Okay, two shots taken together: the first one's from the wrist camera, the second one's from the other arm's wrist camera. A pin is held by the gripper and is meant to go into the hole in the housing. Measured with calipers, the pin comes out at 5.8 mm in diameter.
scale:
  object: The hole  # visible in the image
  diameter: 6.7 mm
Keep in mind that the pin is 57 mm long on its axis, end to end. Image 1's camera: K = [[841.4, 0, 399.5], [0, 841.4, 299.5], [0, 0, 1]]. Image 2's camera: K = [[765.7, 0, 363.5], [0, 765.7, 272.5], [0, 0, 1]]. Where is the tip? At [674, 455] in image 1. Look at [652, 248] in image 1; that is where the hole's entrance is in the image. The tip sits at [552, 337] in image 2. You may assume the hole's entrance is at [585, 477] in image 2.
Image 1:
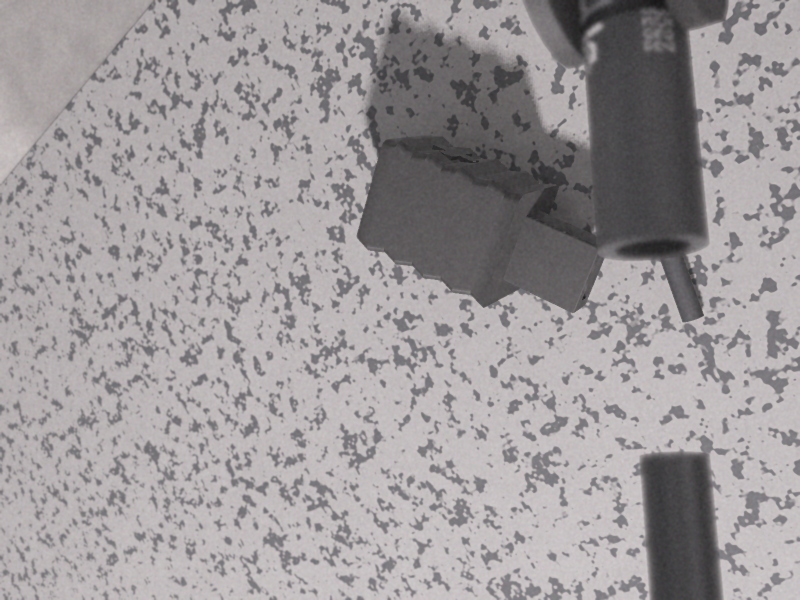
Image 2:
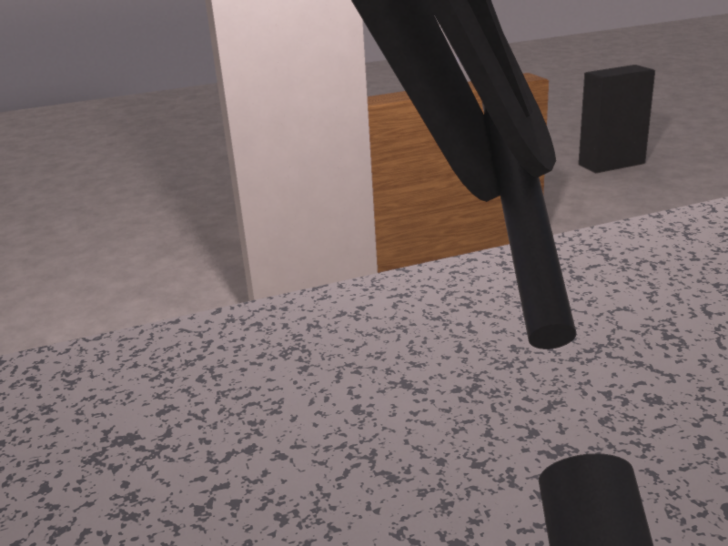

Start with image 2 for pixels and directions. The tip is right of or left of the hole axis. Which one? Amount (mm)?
0 mm
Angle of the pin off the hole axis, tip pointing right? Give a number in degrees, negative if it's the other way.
0
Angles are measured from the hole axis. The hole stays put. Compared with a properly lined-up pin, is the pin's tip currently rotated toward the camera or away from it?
The tip is rotated 7° away from the camera.
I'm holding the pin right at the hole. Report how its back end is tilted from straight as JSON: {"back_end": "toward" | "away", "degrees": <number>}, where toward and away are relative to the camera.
{"back_end": "toward", "degrees": 7}
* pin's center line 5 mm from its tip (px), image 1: [679, 514]
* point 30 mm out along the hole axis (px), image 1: [681, 591]
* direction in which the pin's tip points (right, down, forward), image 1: [0.01, -0.96, 0.29]
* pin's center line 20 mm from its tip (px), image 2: [525, 212]
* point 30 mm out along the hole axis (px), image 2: [540, 268]
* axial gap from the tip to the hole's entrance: 19 mm
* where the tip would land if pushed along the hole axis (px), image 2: [582, 477]
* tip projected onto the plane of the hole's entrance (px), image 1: [656, 247]
